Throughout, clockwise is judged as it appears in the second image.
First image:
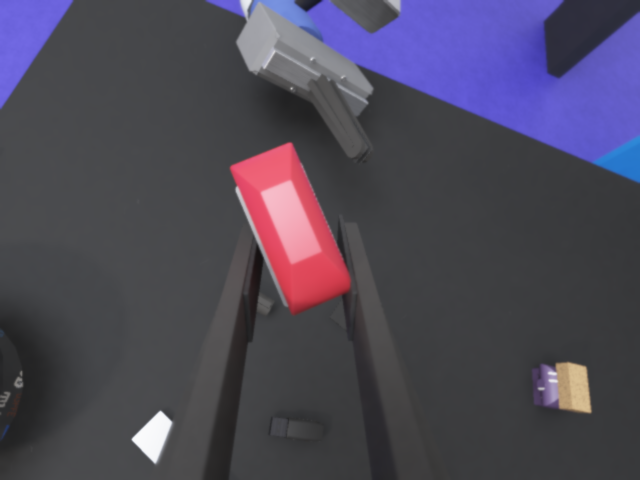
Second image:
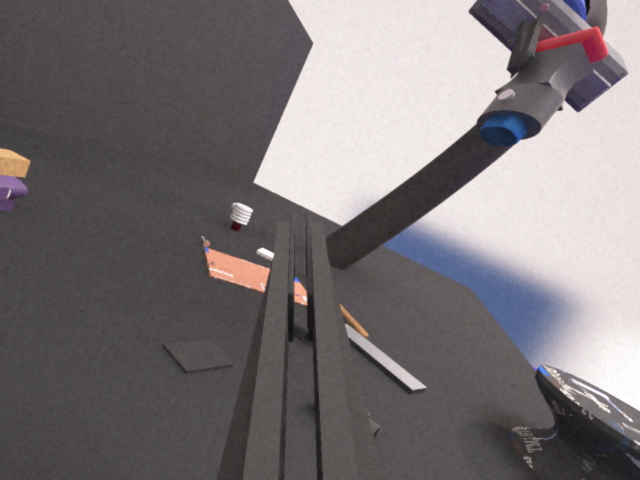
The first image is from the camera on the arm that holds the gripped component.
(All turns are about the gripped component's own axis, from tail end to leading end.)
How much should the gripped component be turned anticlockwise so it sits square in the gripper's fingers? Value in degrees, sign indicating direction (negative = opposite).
23

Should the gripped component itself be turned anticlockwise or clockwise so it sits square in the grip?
Anticlockwise

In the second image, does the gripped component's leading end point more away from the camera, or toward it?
Toward
